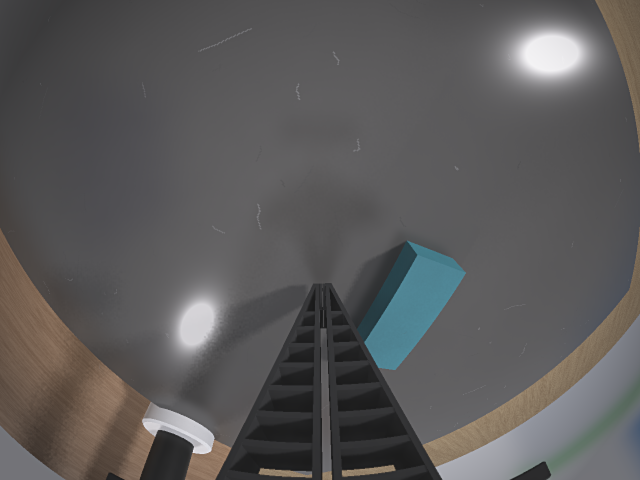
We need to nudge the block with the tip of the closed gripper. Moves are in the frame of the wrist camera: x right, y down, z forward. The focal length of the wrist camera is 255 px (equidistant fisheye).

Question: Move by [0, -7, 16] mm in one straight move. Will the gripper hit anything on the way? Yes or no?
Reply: Yes

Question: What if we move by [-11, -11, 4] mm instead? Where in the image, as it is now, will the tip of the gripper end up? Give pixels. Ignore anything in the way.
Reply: [299, 270]
